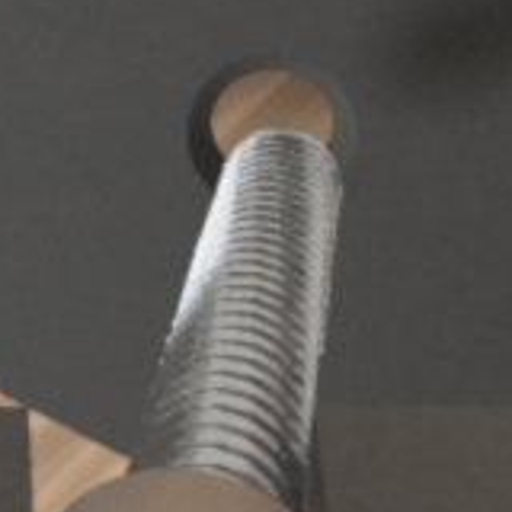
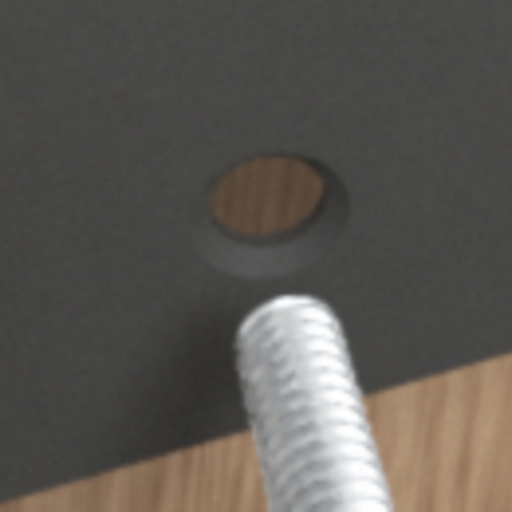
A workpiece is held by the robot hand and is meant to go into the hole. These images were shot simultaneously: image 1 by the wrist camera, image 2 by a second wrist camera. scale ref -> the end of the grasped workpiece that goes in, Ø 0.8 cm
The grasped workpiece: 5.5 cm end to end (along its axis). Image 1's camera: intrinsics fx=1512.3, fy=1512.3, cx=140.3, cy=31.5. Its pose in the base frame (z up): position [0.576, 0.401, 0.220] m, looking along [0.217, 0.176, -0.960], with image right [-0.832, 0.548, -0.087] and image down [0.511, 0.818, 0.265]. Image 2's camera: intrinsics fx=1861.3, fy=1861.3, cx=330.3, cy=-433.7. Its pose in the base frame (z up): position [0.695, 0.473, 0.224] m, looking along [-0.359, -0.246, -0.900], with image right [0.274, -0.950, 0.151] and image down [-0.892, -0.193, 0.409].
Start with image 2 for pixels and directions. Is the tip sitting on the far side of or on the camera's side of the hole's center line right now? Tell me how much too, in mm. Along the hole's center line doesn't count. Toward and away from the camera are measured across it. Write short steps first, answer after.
Image 2: tip at [286, 335], hole at [270, 216]
Image 1: tip at [282, 180], hole at [271, 135]
Let g be the gap along the axis, d the offset away from image 2's camera, and s the offset to the right in image 2
s ≈ -0.3 mm
In image 2 it looks 8.4 mm out along the axis: 0.69 g + 0.72 d = 8.4
In image 1 it looks 3.0 mm out along the axis: 0.33 g - 0.78 d - 0.54 s = 3.0
Solving: g = 11.1 mm, d = 1.0 mm
Final answer: Far side, 1.0 mm
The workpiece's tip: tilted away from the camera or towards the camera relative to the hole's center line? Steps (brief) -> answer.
If it were straight, the workpiece would be seen about 47° from end-on
It's seen about 45° from end-on
Its rear end leans 47 - 45 = 2° towards the camera, so its tip points away from the camera
Final answer: Away
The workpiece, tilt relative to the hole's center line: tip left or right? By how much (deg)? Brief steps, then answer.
Tip at [286, 335]
10 mm back along its center line: [314, 443]
If it were straight, that would be at [305, 450]
The difference has a component of 10.0 px right
At about 14.71 px/mm, that's 10.0 / 14.71 = 0.7 mm
Its rear end leans asin(0.7 / 10) = 4° that way, so its tip points left
Final answer: Left, 4 degrees
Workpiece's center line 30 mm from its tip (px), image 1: [234, 398]
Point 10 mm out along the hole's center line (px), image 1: [271, 183]
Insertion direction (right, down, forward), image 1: [0.09, -0.27, 0.96]
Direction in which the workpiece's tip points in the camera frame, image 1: [0.17, -0.26, 0.95]
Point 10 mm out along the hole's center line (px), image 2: [286, 314]
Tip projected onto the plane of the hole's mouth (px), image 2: [268, 226]
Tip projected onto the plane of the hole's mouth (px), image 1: [282, 127]
